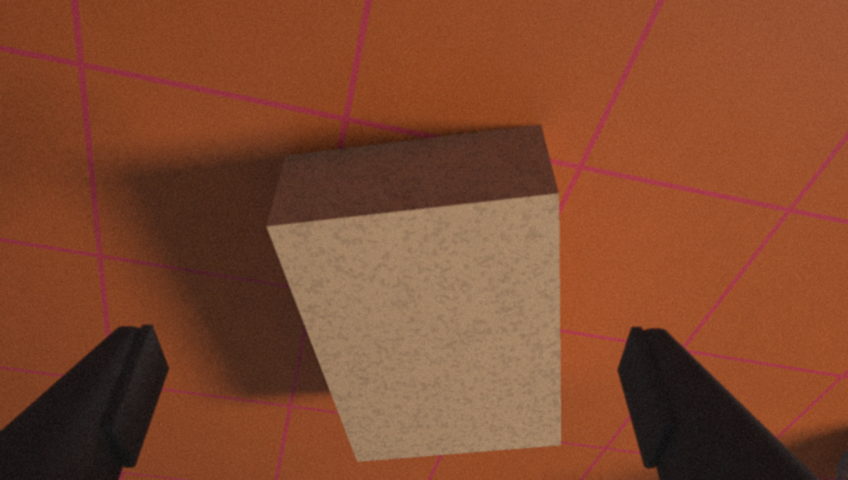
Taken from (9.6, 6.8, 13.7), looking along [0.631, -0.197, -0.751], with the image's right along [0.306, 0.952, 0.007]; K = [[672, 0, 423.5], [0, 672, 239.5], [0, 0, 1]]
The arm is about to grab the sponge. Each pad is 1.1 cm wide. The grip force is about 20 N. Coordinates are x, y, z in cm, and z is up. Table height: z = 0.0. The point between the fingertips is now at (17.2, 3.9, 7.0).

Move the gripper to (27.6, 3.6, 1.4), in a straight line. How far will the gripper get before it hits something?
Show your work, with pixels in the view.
Path of the gripper's tip: (393, 346) to (498, 412)
Height above the table: 7.0 cm to 1.4 cm
After 9.1 cm, a finger hits the sponge at (357, 414).
Answer: About 9.1 cm

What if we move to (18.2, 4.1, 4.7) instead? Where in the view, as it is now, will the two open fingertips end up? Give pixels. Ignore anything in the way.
(238, 280) and (613, 282)

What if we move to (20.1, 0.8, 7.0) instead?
(105, 473) and (479, 474)

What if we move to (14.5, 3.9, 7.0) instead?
(50, 220) and (599, 224)

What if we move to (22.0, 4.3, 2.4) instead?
(337, 317) and (619, 319)

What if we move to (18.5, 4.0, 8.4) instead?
(194, 471) and (662, 471)

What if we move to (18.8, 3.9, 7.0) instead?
(217, 407) and (634, 408)
